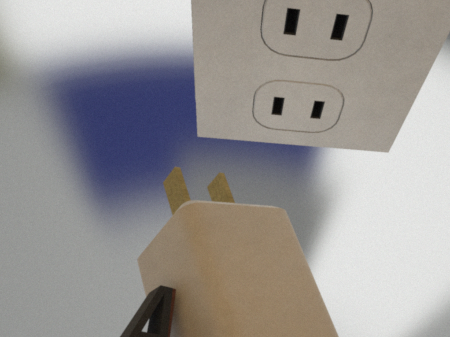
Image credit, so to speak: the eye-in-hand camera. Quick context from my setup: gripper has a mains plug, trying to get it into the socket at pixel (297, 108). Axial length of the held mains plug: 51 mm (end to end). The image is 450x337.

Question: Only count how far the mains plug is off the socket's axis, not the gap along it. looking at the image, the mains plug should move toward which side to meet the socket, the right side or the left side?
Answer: the right side

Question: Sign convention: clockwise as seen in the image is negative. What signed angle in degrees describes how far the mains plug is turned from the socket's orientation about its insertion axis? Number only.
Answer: -31

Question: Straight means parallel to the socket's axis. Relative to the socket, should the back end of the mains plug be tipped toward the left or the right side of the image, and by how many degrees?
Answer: Toward the left side, 21 degrees

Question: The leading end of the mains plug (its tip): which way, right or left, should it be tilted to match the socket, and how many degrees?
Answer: Right, 21°

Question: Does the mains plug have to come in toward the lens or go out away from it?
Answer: out

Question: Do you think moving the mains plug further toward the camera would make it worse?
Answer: Yes

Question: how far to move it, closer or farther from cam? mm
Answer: farther, 13 mm
